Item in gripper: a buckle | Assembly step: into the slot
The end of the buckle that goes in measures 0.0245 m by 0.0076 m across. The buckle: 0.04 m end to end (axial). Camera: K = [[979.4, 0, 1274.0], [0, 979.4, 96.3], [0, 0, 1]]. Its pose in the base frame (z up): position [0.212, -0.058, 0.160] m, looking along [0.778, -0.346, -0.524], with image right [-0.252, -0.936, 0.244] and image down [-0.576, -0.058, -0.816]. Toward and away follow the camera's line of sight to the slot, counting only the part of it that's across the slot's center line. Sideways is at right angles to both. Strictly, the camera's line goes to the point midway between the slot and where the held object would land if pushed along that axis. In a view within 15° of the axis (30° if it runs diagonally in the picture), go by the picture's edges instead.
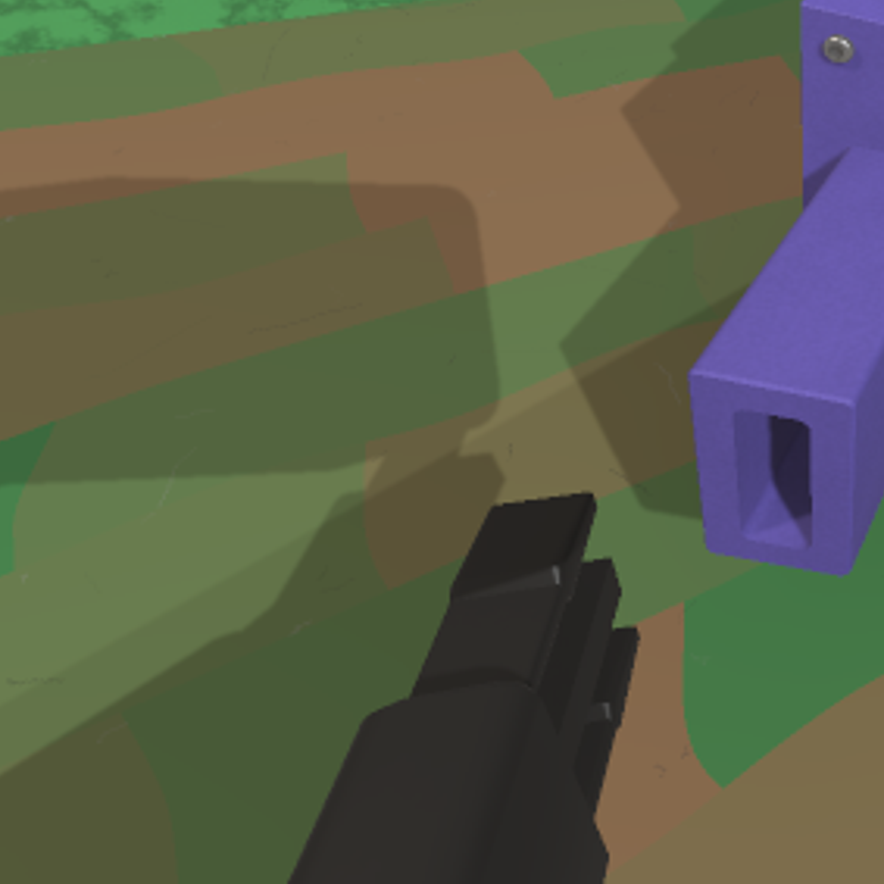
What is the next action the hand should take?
Tilt the buckle's back end 15° left and 11° away from the camera, pivoting on its tip. Twist it 7° clockwise, as seen from its back end. Move the buckle 1.3 cm right and 1.3 cm away from the camera. Then guide it straight in.
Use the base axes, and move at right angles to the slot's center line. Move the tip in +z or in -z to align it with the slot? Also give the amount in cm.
-z, 1.6 cm
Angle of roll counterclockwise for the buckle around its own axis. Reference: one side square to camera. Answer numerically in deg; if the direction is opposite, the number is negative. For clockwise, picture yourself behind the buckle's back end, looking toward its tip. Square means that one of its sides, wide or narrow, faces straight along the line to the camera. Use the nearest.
+21
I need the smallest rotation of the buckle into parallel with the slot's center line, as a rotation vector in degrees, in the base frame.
[-1, -5, -18]
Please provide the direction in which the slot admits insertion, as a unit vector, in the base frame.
[0.95, -0.30, 0.00]
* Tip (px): x=570, y=577
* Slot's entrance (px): x=774, y=483
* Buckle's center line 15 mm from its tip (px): x=514, y=748
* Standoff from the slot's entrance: 2.3 cm
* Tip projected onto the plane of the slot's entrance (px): x=705, y=381
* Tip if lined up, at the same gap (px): x=666, y=681
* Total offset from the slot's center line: 1.8 cm
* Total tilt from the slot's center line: 19°
